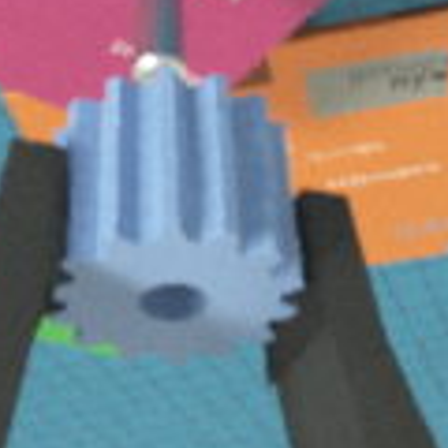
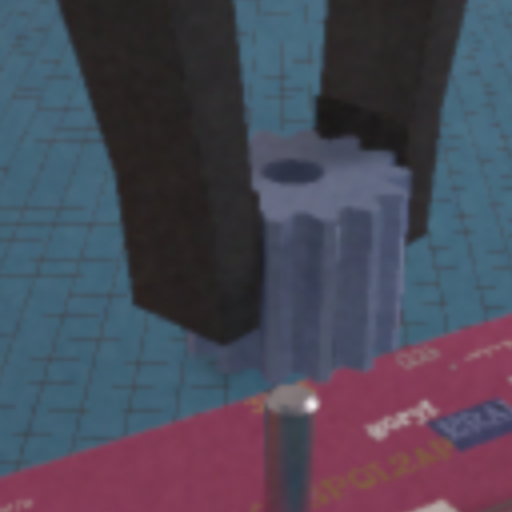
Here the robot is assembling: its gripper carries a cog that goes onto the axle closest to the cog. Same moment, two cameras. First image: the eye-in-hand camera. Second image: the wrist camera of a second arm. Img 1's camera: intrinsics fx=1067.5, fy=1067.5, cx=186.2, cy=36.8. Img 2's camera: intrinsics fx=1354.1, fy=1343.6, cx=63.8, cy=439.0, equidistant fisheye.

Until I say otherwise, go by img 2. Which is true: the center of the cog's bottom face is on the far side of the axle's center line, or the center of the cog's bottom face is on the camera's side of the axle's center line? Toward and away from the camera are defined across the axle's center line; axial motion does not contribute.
camera's side
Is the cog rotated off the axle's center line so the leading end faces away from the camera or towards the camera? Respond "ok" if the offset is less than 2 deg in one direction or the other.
ok
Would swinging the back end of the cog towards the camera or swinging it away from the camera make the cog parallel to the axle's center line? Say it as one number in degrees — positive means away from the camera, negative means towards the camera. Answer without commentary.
0
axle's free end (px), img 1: (159,78)
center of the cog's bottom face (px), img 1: (169,146)
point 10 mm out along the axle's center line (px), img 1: (160,135)
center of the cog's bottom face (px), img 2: (290,326)
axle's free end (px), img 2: (291,395)
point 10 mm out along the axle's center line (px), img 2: (293,333)
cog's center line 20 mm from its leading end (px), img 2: (292,190)
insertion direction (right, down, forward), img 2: [0.07, 0.82, 0.57]
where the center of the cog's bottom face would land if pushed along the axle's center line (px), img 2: (288,399)
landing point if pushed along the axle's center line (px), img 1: (168,78)
